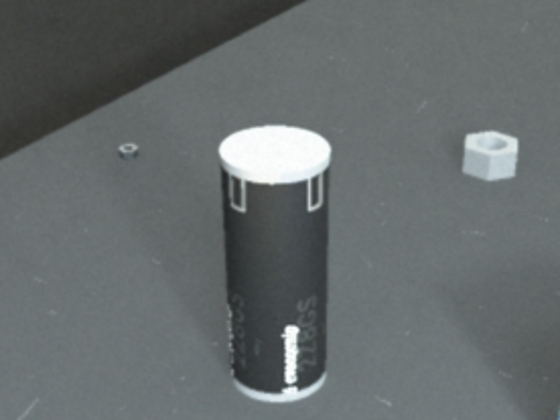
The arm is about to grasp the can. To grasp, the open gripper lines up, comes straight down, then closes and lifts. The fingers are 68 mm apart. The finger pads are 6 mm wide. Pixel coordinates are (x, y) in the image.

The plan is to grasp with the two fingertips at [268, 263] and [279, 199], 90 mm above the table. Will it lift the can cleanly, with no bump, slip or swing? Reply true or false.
true
